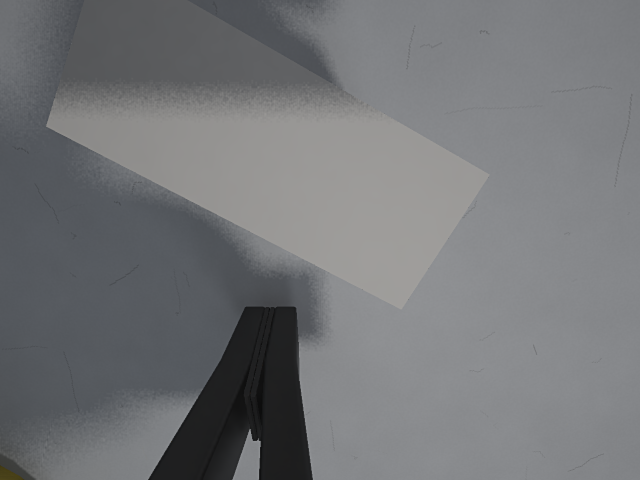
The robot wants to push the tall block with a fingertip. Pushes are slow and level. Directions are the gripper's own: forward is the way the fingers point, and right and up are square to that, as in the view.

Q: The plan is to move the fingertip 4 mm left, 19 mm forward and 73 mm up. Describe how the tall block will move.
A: It slides, and turns clockwise by about 30° (seen from above).
